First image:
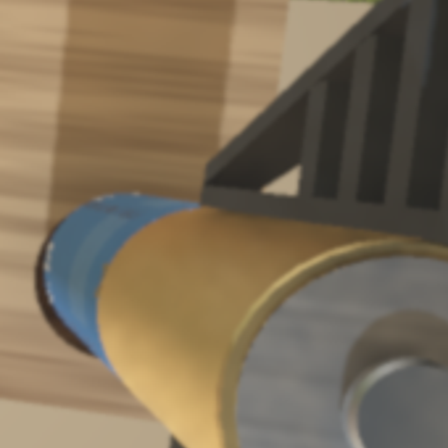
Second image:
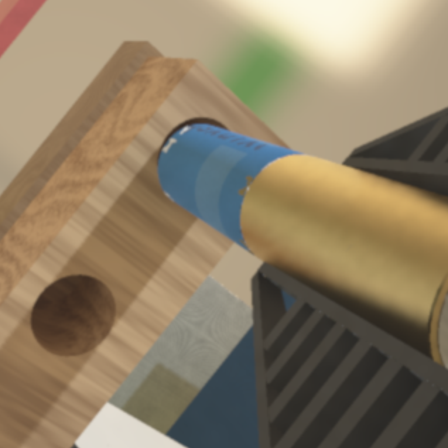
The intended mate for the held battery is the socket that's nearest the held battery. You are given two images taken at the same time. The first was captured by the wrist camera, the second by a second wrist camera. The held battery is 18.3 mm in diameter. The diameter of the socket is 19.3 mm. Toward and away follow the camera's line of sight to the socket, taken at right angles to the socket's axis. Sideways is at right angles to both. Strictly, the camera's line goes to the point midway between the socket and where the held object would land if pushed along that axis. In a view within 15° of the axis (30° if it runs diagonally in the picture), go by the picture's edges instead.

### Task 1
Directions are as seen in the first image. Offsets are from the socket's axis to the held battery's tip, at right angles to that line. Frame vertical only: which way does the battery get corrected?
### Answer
Toward the bottom
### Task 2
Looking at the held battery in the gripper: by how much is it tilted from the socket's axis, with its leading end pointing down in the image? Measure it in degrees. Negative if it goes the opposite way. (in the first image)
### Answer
0.1
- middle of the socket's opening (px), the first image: (117, 280)
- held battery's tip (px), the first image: (125, 271)
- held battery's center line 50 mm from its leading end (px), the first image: (292, 357)
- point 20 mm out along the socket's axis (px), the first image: (160, 306)
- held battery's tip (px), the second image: (196, 165)
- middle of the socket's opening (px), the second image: (198, 160)
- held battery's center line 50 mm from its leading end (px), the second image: (383, 254)
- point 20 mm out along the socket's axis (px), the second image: (250, 183)
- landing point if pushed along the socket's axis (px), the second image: (193, 164)
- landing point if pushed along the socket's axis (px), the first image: (122, 269)
